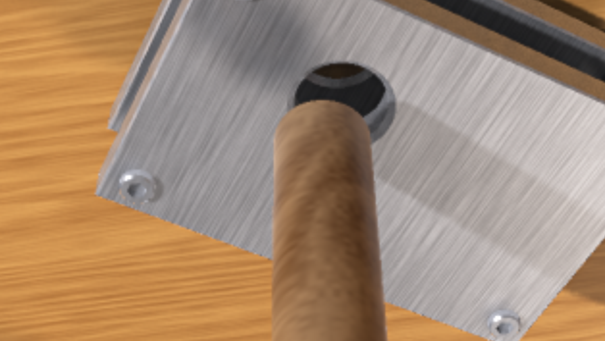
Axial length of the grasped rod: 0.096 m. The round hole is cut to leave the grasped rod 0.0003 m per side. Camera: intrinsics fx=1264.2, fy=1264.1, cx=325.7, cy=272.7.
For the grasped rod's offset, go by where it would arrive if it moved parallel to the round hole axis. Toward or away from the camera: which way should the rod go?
Away from the camera
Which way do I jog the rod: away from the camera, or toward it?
away
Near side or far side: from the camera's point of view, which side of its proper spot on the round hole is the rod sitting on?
Near side
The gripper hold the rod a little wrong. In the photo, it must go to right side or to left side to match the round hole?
Right side
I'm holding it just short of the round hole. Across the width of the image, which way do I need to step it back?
To the right.
